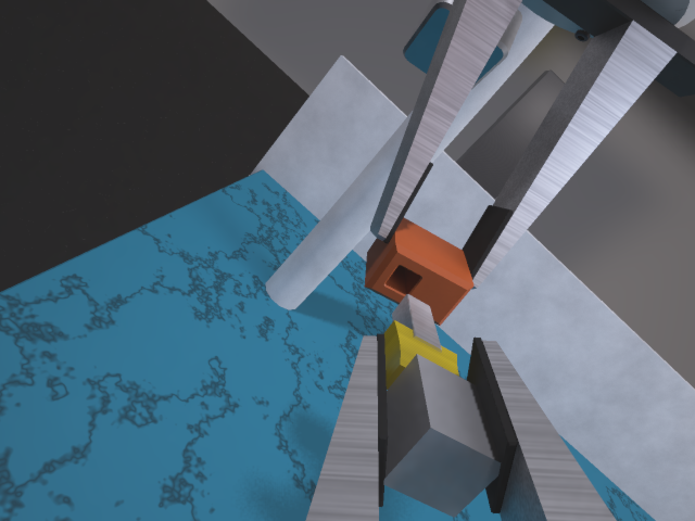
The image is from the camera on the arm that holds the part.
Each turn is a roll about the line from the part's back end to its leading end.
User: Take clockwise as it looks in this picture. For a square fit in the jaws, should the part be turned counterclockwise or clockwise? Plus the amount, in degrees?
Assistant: 30.5° counterclockwise

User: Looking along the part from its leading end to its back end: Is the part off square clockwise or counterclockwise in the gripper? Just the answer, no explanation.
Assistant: Counterclockwise

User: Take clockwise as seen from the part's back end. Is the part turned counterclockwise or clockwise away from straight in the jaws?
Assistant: Clockwise

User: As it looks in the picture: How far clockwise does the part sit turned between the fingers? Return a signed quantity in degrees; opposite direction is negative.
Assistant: 30.5
